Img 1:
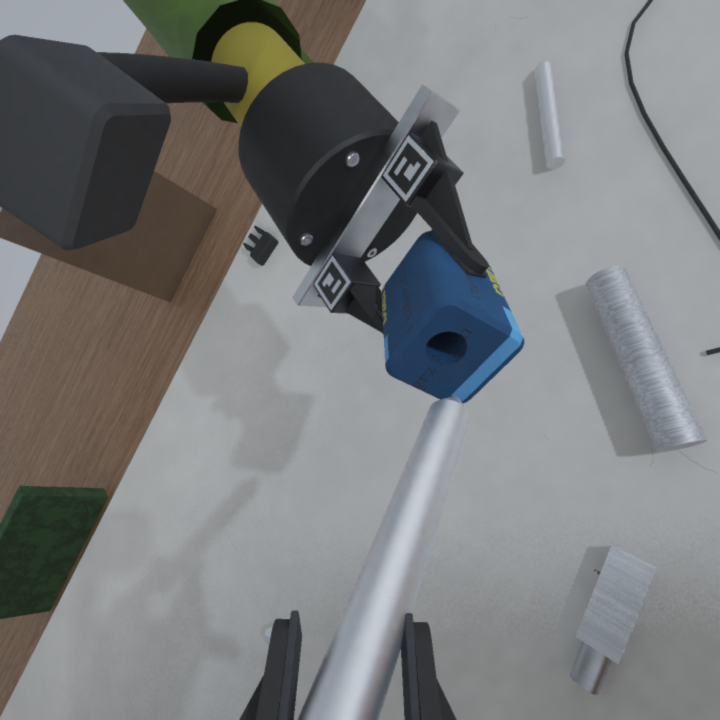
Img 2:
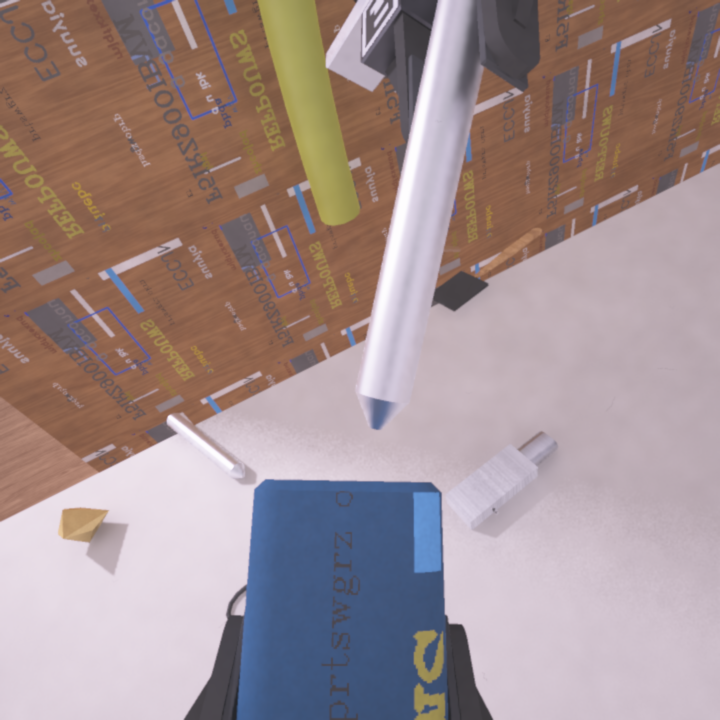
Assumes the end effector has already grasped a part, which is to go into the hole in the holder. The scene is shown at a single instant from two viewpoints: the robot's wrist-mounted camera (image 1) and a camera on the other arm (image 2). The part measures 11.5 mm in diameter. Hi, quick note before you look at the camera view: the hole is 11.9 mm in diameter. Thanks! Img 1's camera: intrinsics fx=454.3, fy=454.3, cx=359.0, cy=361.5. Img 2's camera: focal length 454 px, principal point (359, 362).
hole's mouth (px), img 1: (446, 348)
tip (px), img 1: (455, 399)
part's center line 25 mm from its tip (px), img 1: (431, 465)
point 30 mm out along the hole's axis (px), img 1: (463, 425)
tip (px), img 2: (375, 428)
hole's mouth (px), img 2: (338, 480)
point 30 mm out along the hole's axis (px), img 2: (342, 328)
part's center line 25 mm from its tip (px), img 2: (401, 310)
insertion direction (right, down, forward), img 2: [-0.02, 0.97, -0.26]
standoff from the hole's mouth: 10.8 mm
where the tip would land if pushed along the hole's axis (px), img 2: (374, 481)
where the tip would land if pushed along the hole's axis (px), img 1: (449, 375)
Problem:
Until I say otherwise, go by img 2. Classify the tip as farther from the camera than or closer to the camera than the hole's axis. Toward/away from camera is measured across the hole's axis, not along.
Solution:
farther
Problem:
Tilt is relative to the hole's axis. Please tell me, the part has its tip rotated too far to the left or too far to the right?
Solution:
Too far to the left.
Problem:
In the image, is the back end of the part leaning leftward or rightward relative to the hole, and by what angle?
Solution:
Rightward, 11°
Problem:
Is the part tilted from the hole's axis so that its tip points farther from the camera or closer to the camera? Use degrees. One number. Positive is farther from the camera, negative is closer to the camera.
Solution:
19
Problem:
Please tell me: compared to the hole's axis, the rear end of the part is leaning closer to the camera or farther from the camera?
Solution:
closer
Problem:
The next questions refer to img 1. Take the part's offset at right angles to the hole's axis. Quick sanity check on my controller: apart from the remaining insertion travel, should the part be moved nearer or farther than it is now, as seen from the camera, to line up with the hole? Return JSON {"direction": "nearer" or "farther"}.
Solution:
{"direction": "nearer"}
